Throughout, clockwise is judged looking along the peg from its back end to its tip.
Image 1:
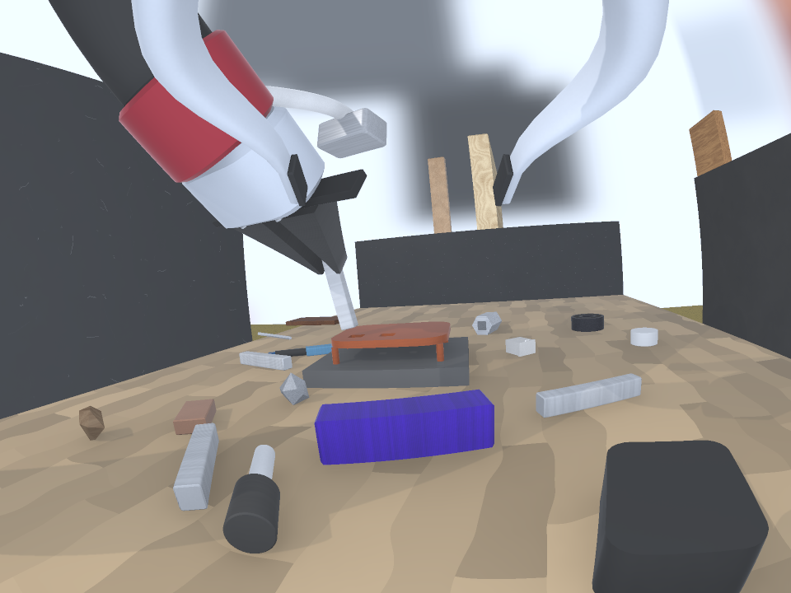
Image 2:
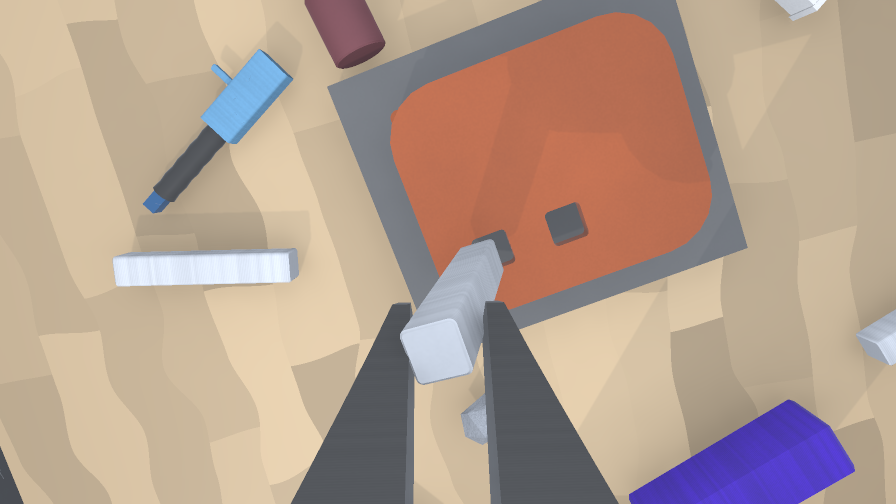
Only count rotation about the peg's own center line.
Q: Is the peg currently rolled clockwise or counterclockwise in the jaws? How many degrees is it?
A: Counterclockwise, 19°
